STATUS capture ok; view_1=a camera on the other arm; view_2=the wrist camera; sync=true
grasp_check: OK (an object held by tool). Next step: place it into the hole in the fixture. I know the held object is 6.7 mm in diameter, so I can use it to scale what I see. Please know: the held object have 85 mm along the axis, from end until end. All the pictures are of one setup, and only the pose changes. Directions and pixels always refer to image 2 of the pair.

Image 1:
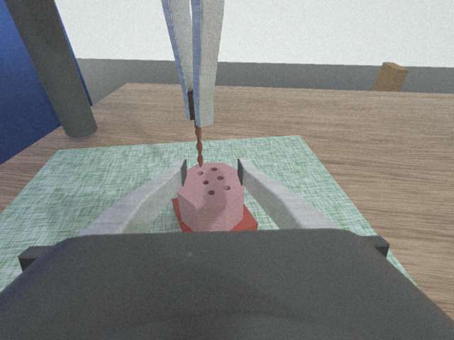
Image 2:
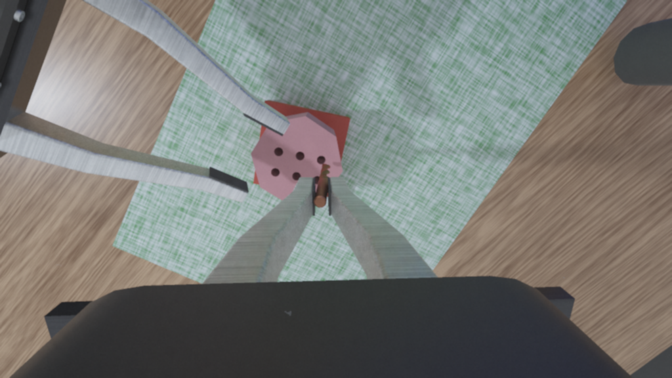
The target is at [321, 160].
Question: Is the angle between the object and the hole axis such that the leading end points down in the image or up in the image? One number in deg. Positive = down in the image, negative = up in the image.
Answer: +1

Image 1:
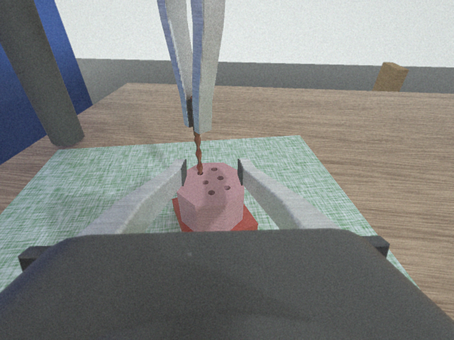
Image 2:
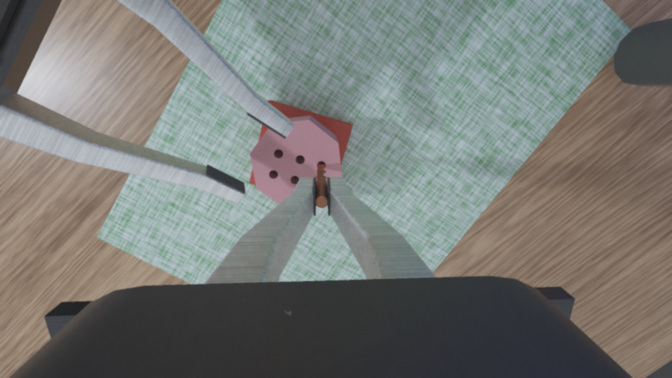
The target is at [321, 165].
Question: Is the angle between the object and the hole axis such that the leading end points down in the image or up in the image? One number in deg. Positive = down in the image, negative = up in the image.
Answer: 0

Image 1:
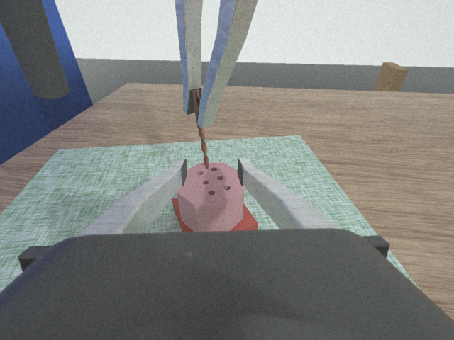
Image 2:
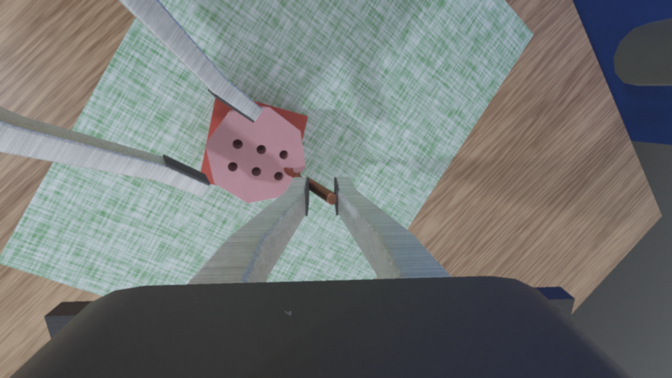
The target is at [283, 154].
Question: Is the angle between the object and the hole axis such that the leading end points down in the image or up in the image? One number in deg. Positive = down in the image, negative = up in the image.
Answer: 0

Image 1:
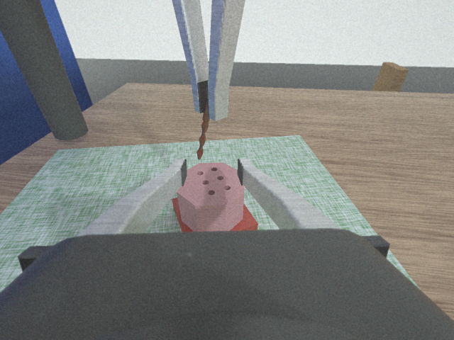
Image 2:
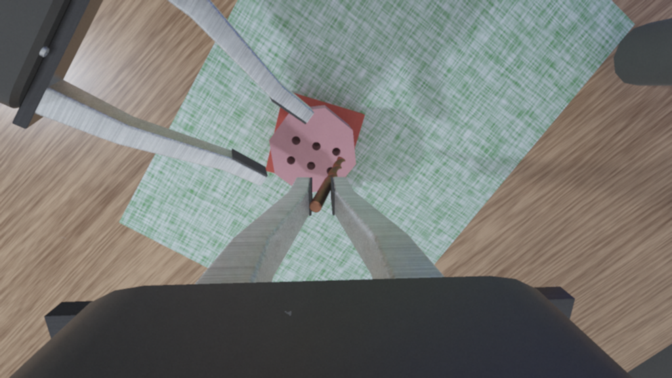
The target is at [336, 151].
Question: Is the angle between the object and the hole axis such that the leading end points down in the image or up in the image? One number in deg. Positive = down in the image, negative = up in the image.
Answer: -5

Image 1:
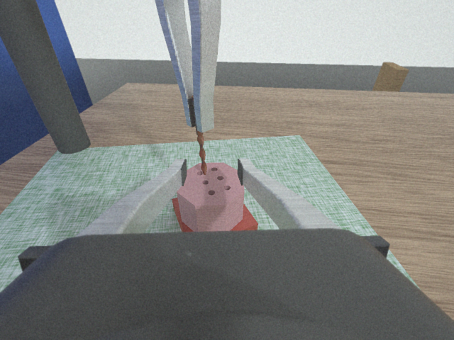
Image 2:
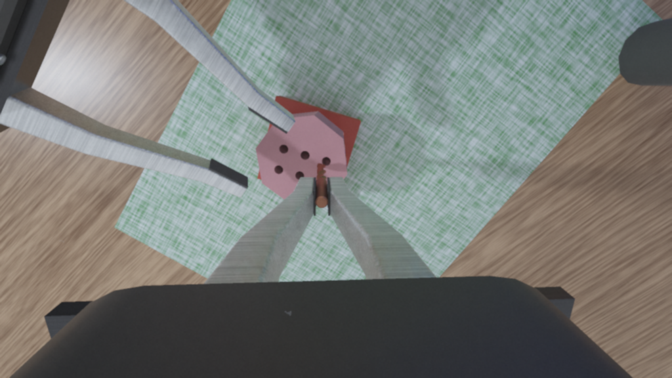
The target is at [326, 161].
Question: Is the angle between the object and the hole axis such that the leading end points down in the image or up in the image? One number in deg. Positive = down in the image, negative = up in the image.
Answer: 0

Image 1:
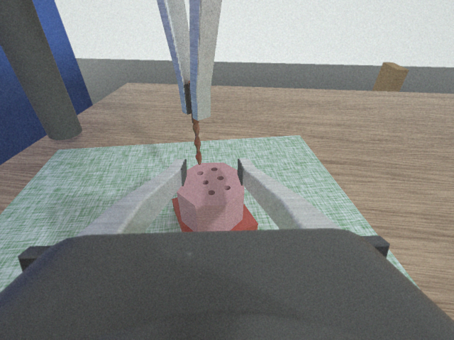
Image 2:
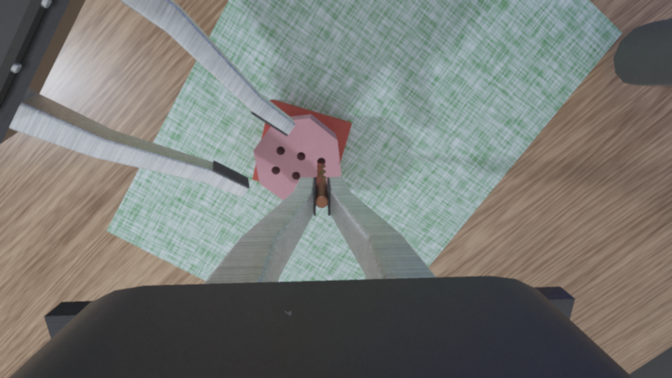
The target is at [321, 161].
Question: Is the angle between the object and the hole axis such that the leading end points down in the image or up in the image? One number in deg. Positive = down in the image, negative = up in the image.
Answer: 0
